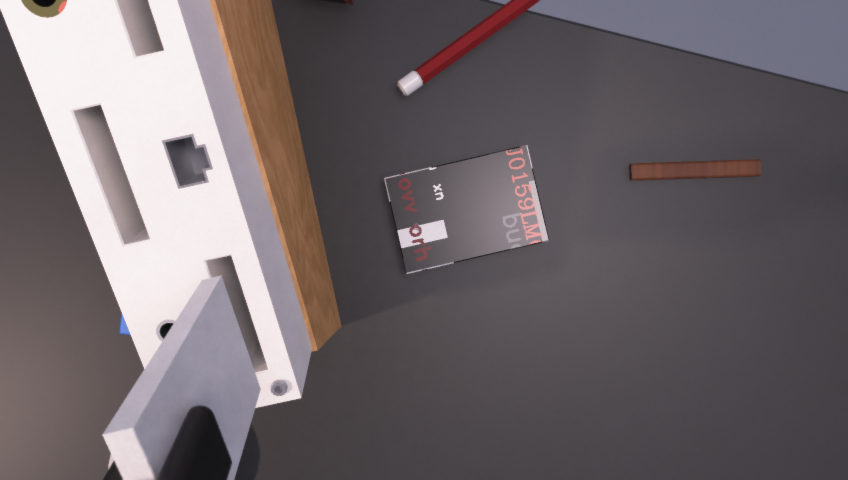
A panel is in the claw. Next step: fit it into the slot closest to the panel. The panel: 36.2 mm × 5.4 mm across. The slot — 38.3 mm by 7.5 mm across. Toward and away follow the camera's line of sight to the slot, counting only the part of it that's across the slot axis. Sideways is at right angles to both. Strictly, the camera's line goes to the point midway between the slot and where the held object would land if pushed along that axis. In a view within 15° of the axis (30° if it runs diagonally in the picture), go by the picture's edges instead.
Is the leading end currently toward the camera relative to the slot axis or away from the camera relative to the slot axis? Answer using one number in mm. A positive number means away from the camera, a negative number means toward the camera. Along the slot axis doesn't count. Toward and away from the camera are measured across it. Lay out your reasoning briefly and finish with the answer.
Leading end at (232, 336), slot at (237, 317)
Gap along the axis ≈ 13.9 mm
Pushed straight in, it lands at (243, 314)
Its miss has a component of 4.9 px toward the camera
Scale that way ≈ 3.06 px/mm
Offset = 4.9 / 3.06 = 1.6 mm
So: -1.6
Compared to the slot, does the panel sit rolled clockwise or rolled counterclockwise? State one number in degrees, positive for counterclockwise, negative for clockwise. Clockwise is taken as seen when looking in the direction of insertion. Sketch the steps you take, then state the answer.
Across its leading end, its midline runs from (223, 338) to (242, 334)
Matched to the slot, that would run from (223, 338) to (242, 334)
So it's rolled about 0°
So: 0
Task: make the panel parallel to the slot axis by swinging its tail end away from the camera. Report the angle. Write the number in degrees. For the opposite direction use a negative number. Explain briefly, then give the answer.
If it were straight, the panel would be seen about 30° from end-on
It's seen about 31° from end-on
Its tail end leans 31 - 30 = 1° away from the camera, so its leading end points toward the camera
So: -1
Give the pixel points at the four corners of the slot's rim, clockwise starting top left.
(205, 261), (230, 255), (268, 370), (244, 375)
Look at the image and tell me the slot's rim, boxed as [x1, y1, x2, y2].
[205, 255, 268, 375]
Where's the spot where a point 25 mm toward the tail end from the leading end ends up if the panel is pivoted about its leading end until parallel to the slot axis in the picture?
(208, 384)
